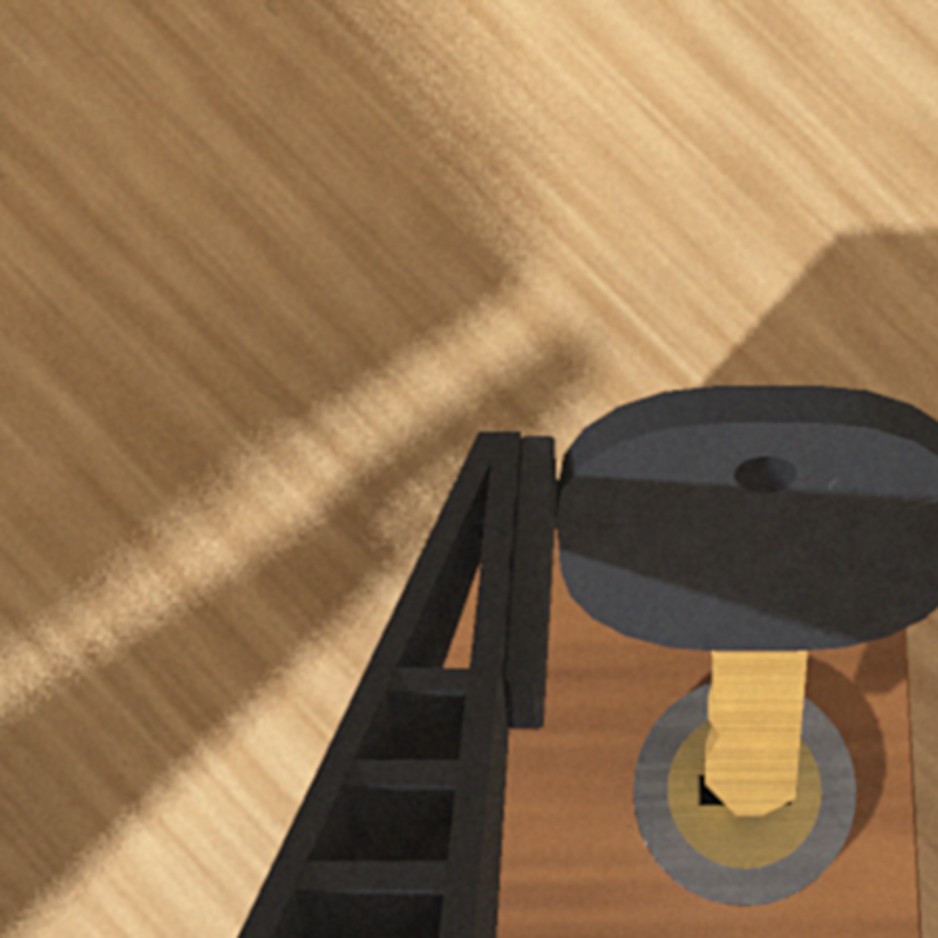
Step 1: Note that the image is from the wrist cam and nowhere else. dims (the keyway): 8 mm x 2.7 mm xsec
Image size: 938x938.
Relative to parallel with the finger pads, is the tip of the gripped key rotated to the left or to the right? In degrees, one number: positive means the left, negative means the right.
-1
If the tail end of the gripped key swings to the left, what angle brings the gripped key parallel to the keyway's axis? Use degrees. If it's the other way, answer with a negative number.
-1
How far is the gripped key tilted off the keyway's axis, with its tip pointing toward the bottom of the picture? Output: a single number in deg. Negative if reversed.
+22
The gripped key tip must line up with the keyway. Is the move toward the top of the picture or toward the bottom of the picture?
up
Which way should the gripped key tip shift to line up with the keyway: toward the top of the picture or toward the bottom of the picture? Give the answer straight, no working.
up
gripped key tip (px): (748, 804)
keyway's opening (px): (744, 789)
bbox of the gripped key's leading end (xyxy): [735, 793, 762, 815]
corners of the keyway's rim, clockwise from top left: (697, 774), (790, 773), (791, 805), (698, 806)
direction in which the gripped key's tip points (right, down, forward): [0.02, 0.62, 0.78]
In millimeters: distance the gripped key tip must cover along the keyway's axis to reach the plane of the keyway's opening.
Unclear when looking along the axis: roughly 4 to 23 mm. A look from the side would help.
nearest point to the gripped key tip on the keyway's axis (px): (748, 780)
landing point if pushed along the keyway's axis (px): (745, 813)
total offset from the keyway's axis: 2.0 mm
